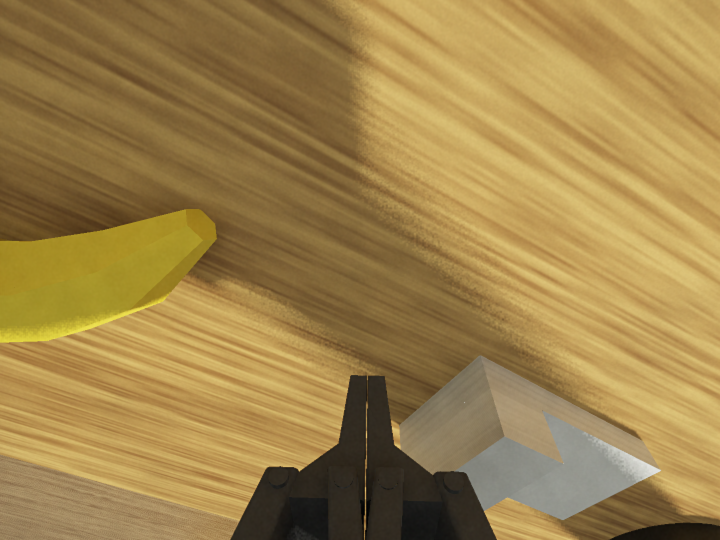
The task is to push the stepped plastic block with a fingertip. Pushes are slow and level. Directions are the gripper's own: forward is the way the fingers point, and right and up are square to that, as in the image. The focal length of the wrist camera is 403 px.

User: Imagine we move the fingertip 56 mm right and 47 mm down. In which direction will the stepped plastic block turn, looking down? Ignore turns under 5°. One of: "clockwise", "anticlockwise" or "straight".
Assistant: straight
